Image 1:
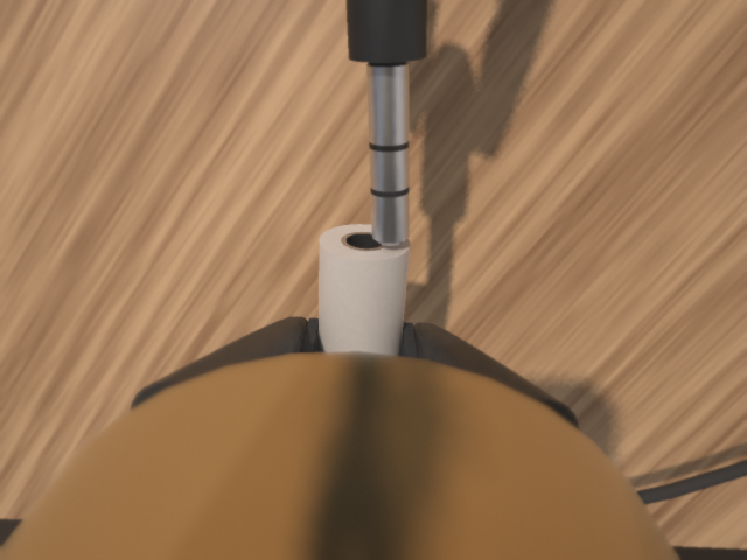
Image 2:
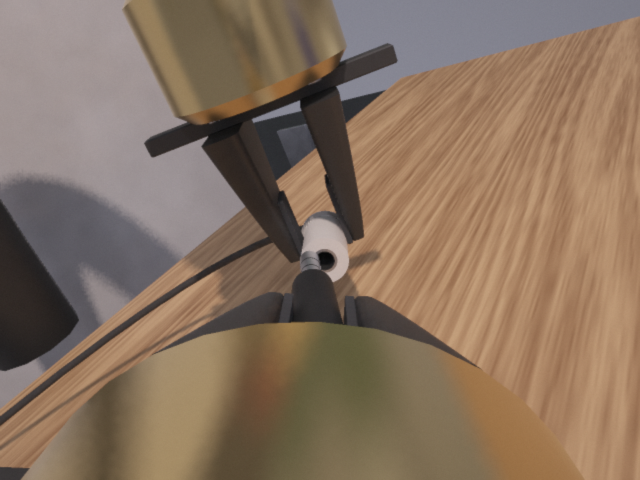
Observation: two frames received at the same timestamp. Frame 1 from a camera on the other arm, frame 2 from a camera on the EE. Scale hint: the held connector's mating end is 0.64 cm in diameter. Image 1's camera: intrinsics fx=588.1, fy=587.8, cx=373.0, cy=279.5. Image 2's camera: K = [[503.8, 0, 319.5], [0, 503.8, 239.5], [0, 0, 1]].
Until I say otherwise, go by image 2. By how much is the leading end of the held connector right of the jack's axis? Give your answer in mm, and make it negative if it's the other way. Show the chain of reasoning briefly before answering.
Leading end at [309, 259], jack at [324, 260]
Gap along the axis ≈ 1.6 mm
Pushed straight in, it lands at [309, 257]
Its miss has a component of 15.5 px left
Scale that way ≈ 2.98 px/mm
Offset = 15.5 / 2.98 = 5.2 mm
Answer: -5.2
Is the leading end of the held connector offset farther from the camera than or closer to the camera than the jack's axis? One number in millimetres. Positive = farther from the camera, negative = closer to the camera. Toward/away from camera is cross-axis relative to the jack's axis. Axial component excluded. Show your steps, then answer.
Image 2: leading end at [309, 259], jack at [324, 260]
Image 1: leading end at [390, 240], jack at [364, 241]
Let g be the gap along the axis, d the offset away from image 2's camera, and s the offset to the right in image 2
s ≈ -5.2 mm
In image 2 it looks -0.5 mm out along the axis: 0.32 g + 0.95 d + 0.05 s = -0.5
In image 1 it looks 0.3 mm out along the axis: 0.92 g + 0.36 d + 0.16 s = 0.3
Solving: g = 1.5 mm, d = -0.8 mm
Answer: -0.8
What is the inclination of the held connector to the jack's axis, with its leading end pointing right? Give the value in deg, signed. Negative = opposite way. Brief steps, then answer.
Leading end at [309, 259]
50 mm back along its center line: [316, 316]
If it were straight, that would be at [301, 325]
The difference has a component of 13.9 px right
At about 4.22 px/mm, that's 13.9 / 4.22 = 3.3 mm
Its tail end leans asin(3.3 / 50) = 4° that way, so its leading end points left
Answer: -4
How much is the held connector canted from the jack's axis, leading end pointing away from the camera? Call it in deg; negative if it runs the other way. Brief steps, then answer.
Leading end at [309, 259]
50 mm back along its center line: [316, 316]
If it were straight, that would be at [301, 325]
The difference has a component of 9.5 px closer to the camera
At about 3.86 px/mm, that's 9.5 / 3.86 = 2.5 mm
Its tail end leans asin(2.5 / 50) = 3° that way, so its leading end points farther from the camera
Answer: +3
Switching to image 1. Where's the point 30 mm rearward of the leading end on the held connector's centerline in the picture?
[387, 57]
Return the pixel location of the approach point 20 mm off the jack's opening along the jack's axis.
[370, 128]
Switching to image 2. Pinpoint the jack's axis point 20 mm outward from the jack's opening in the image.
[324, 282]
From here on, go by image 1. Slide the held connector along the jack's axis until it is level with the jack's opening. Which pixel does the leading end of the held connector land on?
[389, 249]
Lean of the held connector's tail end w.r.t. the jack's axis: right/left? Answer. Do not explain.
left
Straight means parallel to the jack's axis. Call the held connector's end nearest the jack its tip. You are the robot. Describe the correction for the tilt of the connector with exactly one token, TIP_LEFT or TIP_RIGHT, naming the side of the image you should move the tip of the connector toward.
TIP_LEFT
